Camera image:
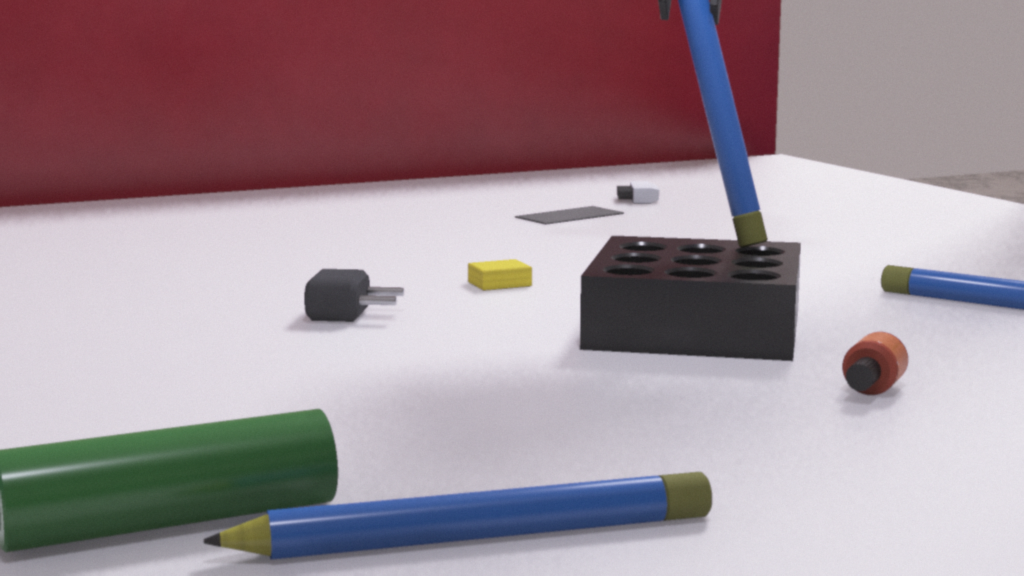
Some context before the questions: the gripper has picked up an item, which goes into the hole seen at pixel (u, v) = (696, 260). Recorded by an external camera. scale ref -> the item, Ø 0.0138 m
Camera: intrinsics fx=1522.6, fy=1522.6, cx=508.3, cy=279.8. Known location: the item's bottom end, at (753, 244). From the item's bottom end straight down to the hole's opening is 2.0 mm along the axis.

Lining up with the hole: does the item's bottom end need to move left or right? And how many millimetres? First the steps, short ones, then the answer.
Leading end at (753, 244), hole at (696, 260)
Gap along the axis ≈ 2.0 mm
Pushed straight in, it lands at (753, 249)
Its miss has a component of 57.1 px right
Scale that way ≈ 2.22 px/mm
Offset = 57.1 / 2.22 = 25.7 mm
=> left, 25.7 mm
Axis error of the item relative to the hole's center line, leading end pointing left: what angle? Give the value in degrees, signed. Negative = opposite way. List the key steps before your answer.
Leading end at (753, 244)
50 mm back along its center line: (727, 140)
If it were straight, that would be at (757, 137)
The difference has a component of 29.4 px left
At about 2.2 px/mm, that's 29.4 / 2.2 = 13.4 mm
Its top leans asin(13.4 / 50) = 16° that way, so its leading end points right
=> -16
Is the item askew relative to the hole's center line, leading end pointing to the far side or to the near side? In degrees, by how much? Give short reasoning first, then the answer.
If it were straight, the item would be seen about 79° from end-on
It's seen about 89° from end-on
Its top leans 89 - 79 = 10° to the far side, so its leading end points to the near side
=> near side, 10 degrees
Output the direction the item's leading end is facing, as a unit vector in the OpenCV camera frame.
[0.24, 0.97, -0.01]
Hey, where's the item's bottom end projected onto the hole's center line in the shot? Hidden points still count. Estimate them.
(696, 255)
